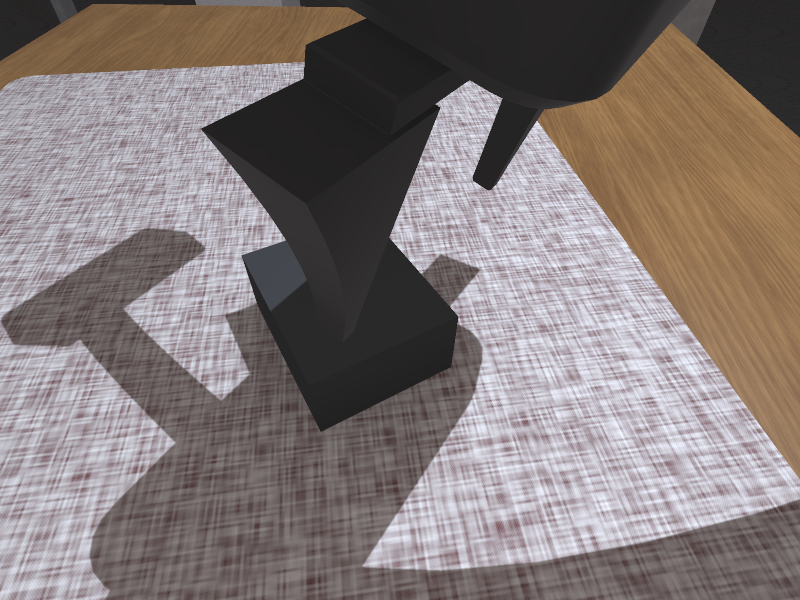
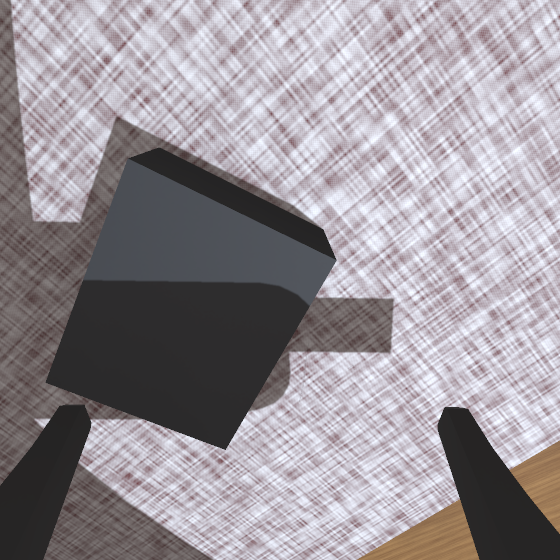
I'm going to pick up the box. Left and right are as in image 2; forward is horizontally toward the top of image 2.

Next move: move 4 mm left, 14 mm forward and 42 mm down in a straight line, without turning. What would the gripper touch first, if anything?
The box
